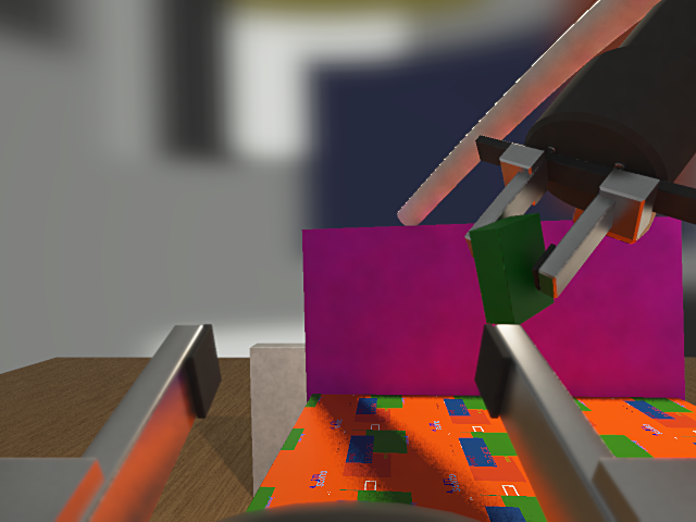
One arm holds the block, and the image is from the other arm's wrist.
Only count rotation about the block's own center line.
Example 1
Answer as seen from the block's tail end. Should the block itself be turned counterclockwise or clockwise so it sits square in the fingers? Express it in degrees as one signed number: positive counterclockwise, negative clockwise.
27

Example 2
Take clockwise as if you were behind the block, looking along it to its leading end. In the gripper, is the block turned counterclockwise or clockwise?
clockwise

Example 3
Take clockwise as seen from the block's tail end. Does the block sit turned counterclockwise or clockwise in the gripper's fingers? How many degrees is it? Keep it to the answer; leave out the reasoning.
27° clockwise

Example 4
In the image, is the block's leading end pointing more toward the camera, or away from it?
toward

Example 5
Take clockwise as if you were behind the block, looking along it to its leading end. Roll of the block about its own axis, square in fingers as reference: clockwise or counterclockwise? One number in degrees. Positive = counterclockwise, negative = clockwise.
-27
